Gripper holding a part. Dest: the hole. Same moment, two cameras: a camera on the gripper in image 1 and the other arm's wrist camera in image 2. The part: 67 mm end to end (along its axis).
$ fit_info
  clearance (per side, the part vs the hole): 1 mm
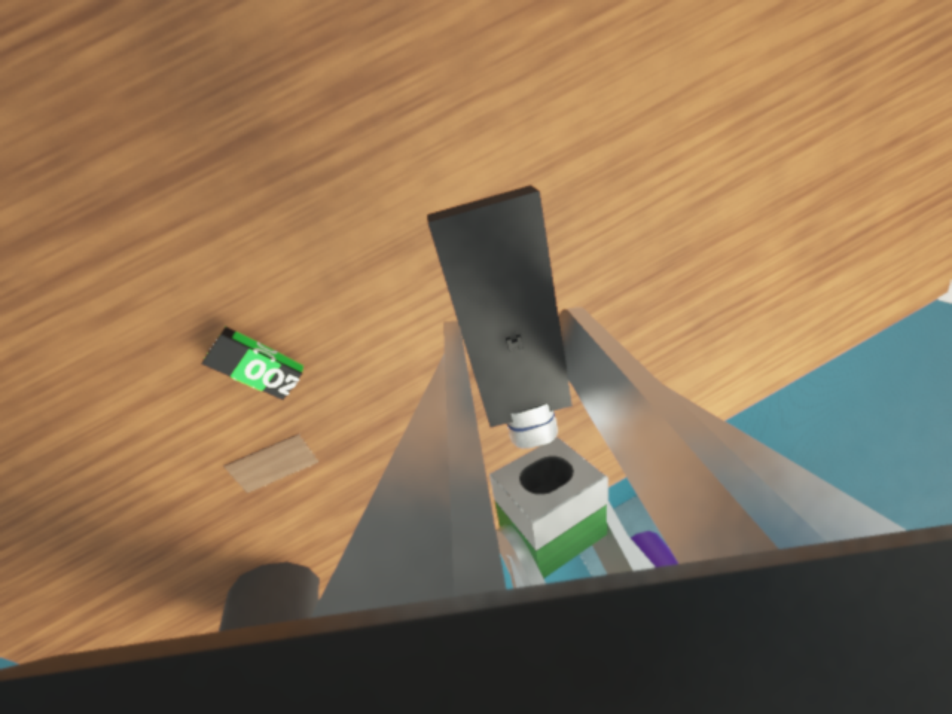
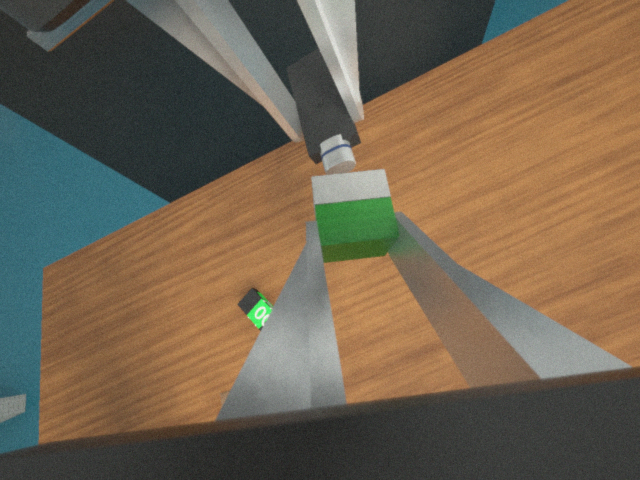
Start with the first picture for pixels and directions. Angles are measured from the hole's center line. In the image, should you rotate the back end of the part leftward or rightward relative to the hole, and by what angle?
Rightward, 5°
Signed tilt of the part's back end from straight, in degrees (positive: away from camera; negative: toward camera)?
-4°
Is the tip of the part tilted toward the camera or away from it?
away
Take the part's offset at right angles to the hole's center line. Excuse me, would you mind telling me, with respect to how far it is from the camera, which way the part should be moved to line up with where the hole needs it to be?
Nearer the camera
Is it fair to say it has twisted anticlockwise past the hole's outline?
No
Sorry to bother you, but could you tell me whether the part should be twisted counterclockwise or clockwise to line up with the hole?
Counterclockwise
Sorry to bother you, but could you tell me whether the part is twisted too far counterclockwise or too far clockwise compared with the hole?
Clockwise
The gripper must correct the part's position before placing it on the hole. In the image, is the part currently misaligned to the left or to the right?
To the left
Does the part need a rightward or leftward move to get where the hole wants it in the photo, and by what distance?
Rightward, 2.5 mm
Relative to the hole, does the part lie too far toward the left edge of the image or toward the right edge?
It lies too far toward the left edge.
